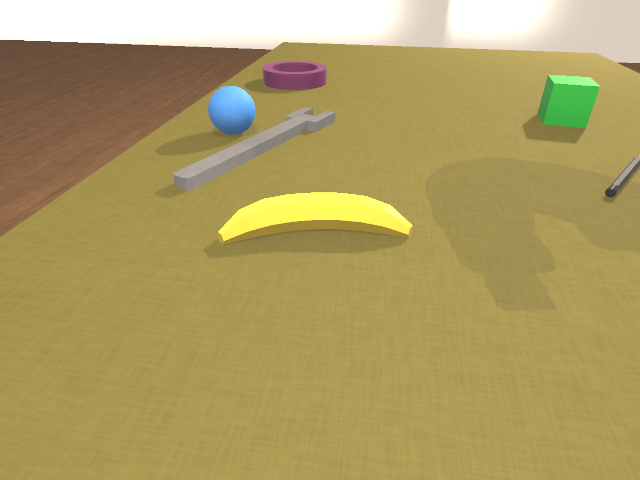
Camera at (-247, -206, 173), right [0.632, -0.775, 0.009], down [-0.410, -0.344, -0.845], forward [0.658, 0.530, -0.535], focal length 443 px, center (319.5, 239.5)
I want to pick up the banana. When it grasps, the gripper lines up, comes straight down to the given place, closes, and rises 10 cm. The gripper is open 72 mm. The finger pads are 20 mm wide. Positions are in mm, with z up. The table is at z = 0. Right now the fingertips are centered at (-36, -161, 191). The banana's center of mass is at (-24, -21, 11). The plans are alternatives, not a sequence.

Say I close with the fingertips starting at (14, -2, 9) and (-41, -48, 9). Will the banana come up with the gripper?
Yes

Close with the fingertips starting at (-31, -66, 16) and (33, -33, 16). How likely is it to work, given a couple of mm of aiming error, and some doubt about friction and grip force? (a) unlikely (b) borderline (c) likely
b

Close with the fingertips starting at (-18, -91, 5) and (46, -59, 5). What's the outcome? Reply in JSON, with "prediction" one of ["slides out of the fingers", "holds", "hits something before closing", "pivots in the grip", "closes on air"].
{"prediction": "holds"}

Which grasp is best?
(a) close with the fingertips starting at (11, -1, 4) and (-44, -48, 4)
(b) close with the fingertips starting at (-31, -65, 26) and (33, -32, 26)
(a)
